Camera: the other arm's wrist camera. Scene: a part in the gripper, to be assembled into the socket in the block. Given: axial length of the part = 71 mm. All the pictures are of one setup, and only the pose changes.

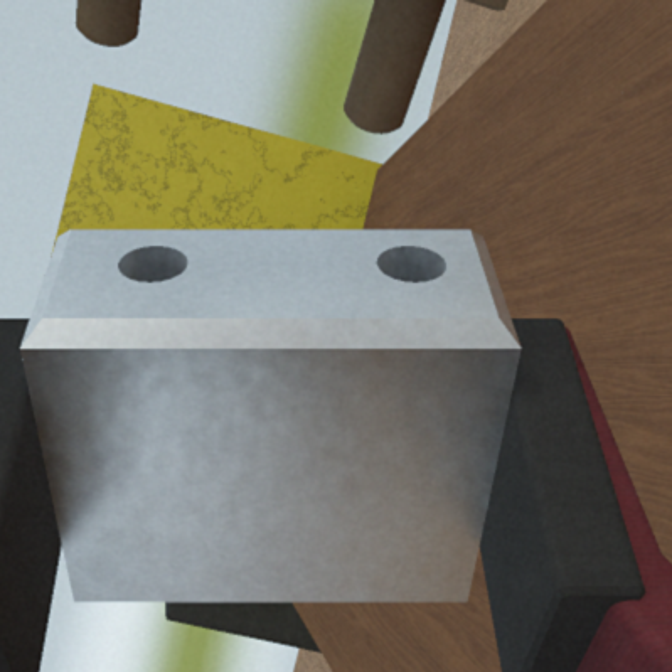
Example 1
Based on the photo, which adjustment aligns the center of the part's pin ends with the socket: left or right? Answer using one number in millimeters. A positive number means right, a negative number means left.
3.8
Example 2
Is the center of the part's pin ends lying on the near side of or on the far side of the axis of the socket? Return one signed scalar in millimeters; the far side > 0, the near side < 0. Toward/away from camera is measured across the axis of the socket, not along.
4.8
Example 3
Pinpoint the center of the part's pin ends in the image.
x=238, y=77
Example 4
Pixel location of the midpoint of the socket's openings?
x=282, y=263
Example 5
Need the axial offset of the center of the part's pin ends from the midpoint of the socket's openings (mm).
15.9

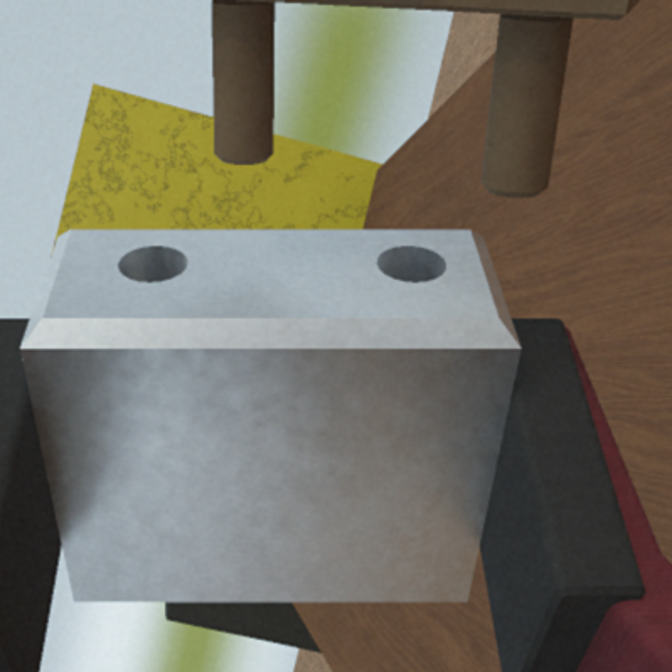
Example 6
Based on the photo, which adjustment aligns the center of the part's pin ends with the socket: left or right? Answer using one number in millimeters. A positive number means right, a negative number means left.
-7.7
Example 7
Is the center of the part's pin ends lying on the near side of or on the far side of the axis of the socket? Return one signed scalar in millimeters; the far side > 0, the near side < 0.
-1.0
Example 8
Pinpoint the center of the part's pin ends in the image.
x=371, y=174
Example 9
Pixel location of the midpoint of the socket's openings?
x=282, y=263
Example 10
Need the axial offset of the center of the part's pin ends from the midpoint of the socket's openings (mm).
9.8

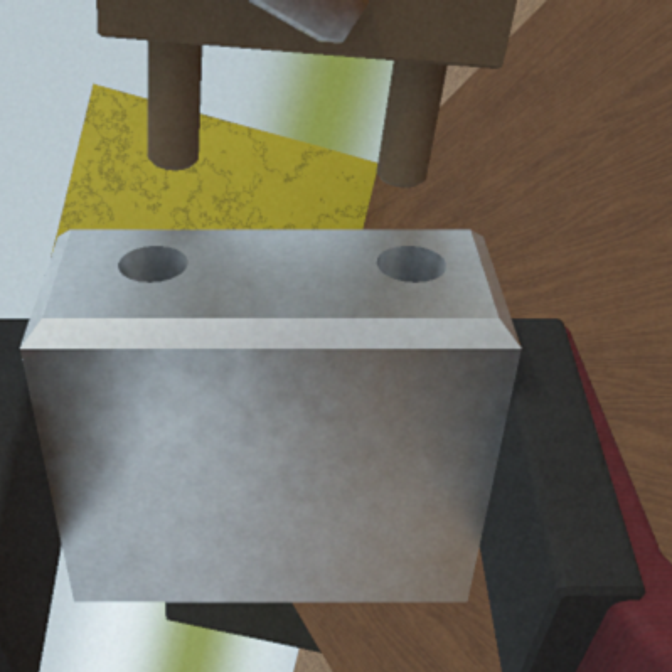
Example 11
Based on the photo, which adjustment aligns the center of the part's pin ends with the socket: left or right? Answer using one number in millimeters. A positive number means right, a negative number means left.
-0.4
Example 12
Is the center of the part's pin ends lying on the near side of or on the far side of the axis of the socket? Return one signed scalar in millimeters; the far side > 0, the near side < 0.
16.6
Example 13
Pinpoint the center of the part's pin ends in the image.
x=287, y=171
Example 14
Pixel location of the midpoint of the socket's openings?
x=282, y=263
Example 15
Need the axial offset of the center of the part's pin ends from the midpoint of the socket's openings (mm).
1.3

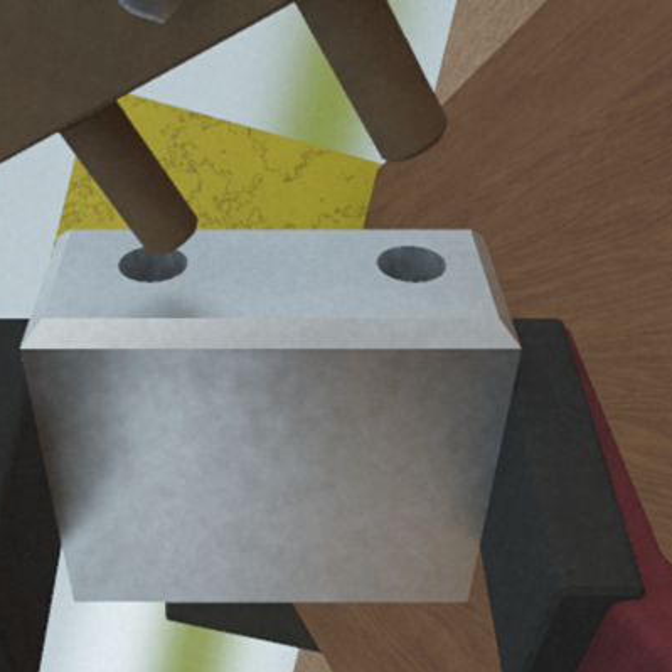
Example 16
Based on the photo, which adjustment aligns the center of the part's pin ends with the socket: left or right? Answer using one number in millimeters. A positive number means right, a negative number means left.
-0.2
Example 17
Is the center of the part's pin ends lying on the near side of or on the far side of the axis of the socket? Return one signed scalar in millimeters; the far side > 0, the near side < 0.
-7.6
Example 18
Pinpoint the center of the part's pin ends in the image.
x=285, y=197
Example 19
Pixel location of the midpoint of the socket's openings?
x=282, y=263
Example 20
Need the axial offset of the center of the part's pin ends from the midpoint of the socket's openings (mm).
10.8

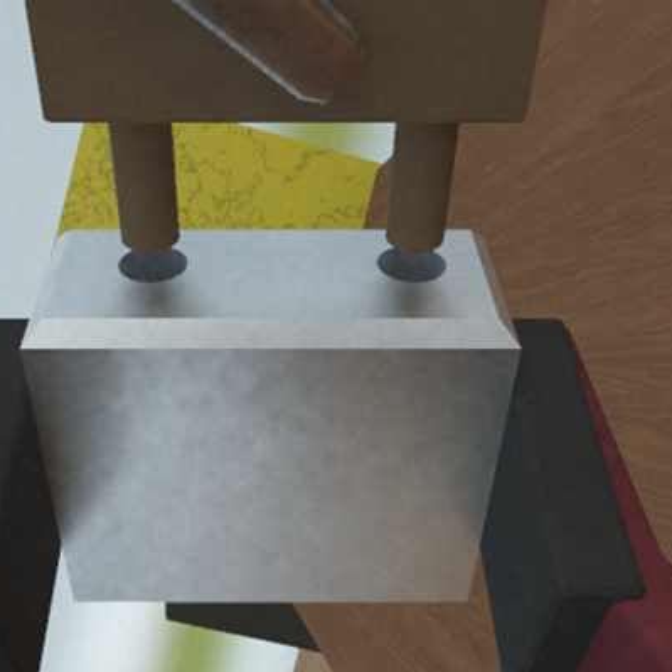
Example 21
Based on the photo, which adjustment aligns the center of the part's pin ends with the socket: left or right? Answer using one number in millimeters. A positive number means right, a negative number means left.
0.0
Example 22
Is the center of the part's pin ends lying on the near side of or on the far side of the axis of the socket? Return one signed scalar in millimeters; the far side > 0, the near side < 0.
0.0
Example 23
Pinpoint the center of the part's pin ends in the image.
x=282, y=242
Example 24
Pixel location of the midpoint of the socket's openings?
x=282, y=263
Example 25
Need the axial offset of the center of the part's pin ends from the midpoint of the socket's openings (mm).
2.2

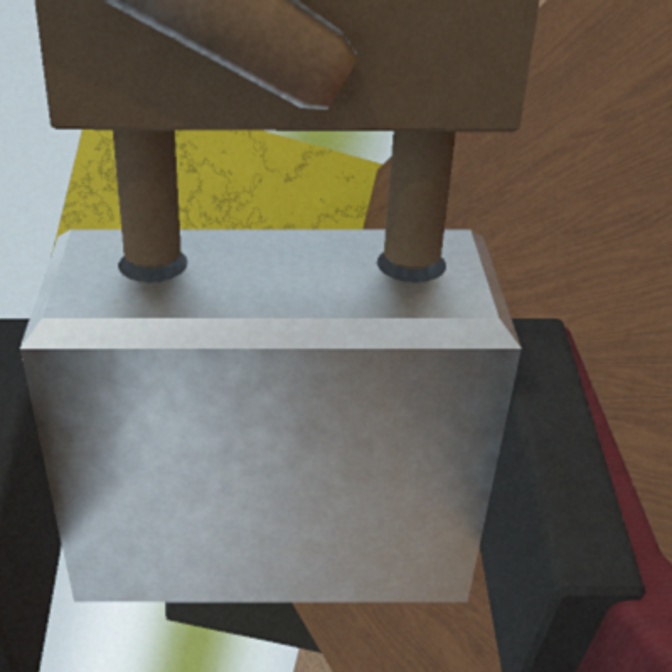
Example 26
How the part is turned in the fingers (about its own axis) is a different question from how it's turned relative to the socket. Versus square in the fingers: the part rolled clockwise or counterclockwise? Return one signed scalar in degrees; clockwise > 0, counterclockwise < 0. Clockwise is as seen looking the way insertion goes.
-1
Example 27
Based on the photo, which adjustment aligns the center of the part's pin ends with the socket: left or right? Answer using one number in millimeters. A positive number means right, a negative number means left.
0.0
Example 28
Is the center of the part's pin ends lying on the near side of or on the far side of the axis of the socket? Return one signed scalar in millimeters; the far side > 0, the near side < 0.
0.1
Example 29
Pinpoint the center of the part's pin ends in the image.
x=282, y=259
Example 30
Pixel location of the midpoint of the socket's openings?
x=282, y=263
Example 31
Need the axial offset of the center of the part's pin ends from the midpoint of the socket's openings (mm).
0.4

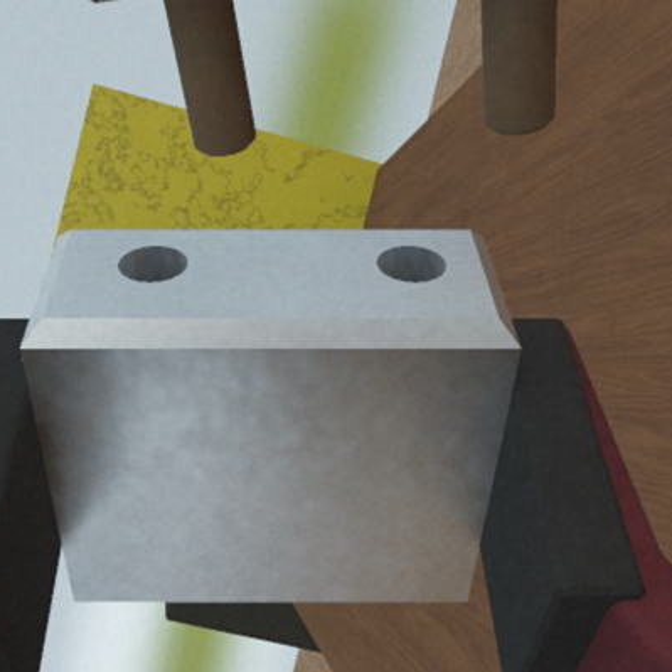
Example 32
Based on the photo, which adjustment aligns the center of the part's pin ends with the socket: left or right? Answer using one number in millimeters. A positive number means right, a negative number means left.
-7.0
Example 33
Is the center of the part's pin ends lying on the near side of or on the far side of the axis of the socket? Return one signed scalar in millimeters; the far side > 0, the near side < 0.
-2.3
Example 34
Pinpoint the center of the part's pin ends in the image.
x=366, y=136
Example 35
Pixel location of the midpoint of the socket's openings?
x=282, y=263
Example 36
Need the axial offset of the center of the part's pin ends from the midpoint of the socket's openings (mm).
13.8

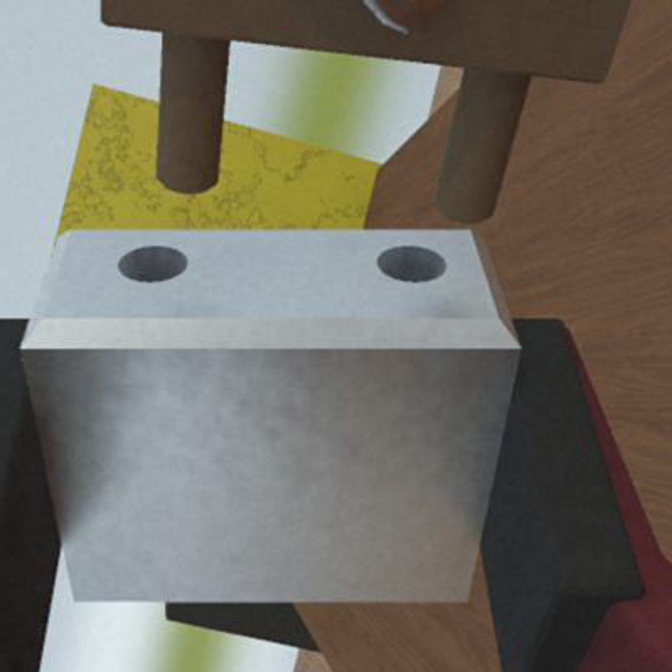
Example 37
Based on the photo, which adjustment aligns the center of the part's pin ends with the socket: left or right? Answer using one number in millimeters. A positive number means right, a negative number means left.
-3.8
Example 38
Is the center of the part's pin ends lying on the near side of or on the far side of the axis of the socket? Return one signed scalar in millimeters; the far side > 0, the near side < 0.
-1.5
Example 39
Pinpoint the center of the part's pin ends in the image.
x=325, y=198
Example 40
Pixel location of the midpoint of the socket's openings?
x=282, y=263
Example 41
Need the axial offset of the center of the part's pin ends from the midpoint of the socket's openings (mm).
7.6
